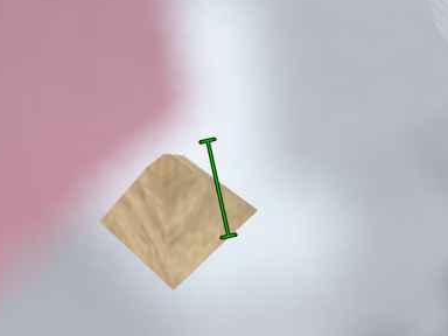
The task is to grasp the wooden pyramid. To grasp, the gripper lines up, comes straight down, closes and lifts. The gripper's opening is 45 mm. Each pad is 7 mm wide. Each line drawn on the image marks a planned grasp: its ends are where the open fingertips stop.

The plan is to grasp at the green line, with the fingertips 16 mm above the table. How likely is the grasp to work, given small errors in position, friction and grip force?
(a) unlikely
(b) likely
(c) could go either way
a
